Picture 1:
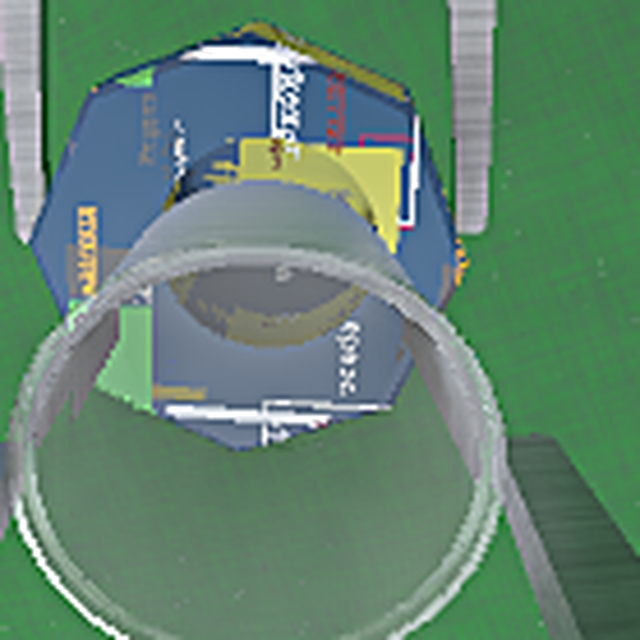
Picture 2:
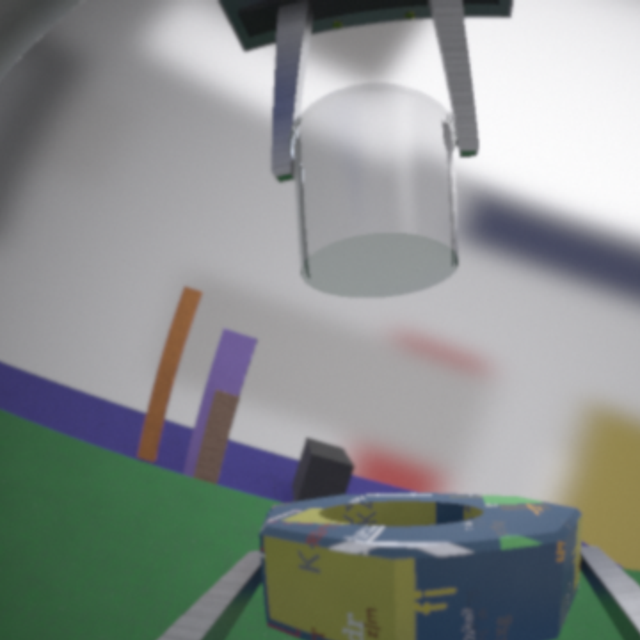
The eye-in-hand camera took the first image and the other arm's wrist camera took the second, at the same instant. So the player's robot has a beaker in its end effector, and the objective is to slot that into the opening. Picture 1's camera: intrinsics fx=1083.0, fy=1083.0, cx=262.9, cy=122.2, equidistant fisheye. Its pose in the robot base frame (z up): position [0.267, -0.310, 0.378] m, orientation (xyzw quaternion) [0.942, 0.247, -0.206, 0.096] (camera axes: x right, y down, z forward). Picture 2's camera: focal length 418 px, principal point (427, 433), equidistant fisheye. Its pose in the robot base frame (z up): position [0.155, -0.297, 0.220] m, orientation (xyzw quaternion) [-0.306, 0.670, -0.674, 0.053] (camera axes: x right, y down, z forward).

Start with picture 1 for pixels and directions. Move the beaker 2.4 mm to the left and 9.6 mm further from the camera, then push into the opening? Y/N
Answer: No. Tilt the beaker's tail end 4° to the left, pivoting on its leading end. Then make that move, and guide it straight in.

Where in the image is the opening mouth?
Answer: (267, 245)

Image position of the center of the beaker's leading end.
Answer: (261, 323)

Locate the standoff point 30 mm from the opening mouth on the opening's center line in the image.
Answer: (251, 298)

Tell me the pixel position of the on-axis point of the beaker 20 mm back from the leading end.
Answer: (259, 381)

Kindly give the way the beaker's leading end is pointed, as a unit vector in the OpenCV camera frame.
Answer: [0.01, -0.18, 0.98]

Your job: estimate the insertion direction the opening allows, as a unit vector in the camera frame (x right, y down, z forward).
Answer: [0.09, -0.19, 0.98]

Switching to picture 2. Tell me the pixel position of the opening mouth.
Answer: (401, 511)

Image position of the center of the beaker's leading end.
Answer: (379, 270)

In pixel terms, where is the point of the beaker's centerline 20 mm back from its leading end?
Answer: (376, 207)

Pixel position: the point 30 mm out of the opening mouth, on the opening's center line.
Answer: (400, 398)

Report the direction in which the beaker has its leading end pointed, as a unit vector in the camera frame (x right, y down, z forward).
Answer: [0.09, 1.00, -0.03]

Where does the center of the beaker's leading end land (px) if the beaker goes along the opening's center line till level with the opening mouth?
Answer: (378, 516)

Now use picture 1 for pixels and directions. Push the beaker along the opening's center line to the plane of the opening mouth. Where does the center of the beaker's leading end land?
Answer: (291, 203)
